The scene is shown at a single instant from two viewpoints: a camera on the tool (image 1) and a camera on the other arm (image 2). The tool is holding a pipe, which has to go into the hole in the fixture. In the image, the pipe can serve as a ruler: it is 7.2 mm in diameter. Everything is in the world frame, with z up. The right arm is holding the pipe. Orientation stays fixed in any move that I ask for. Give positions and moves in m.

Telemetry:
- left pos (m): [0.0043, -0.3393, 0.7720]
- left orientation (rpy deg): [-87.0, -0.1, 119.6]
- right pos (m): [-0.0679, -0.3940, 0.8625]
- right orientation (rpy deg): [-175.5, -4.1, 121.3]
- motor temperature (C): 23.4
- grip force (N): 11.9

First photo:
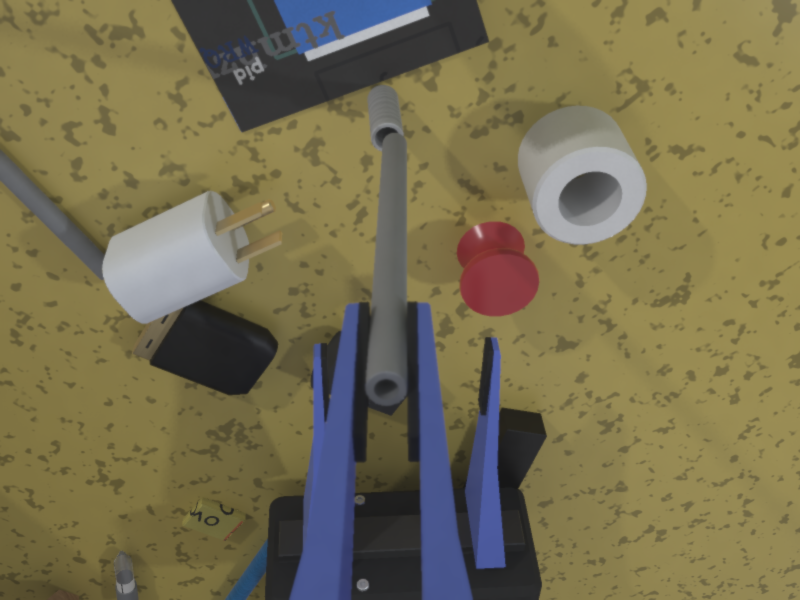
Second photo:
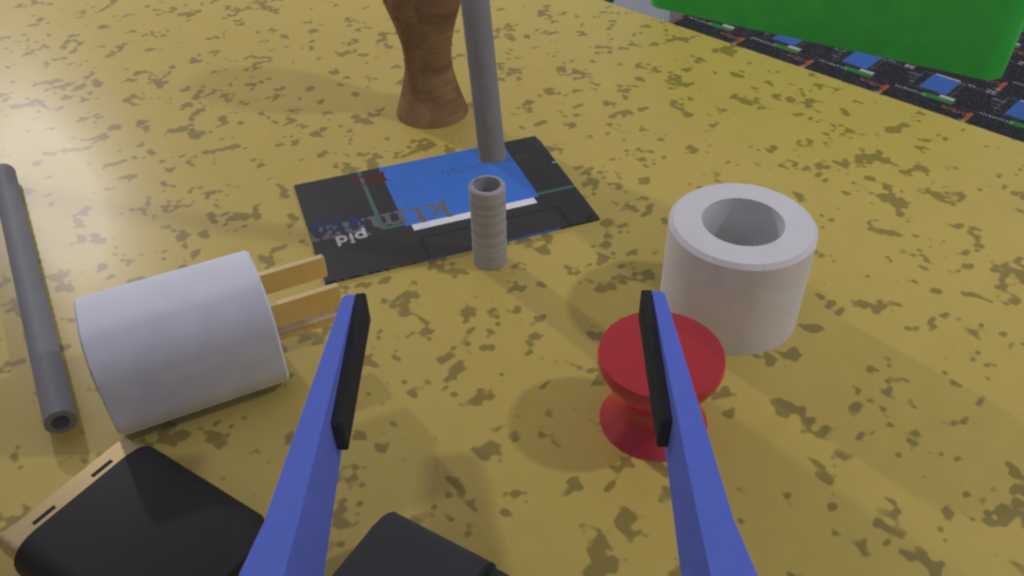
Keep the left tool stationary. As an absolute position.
[0.0043, -0.3393, 0.7720]
